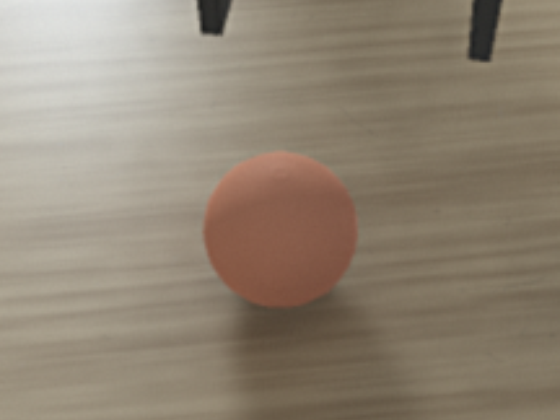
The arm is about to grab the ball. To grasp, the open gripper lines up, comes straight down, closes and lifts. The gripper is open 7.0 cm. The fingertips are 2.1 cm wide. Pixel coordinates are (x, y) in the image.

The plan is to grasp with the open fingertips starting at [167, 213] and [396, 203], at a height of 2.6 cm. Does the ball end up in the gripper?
Yes.
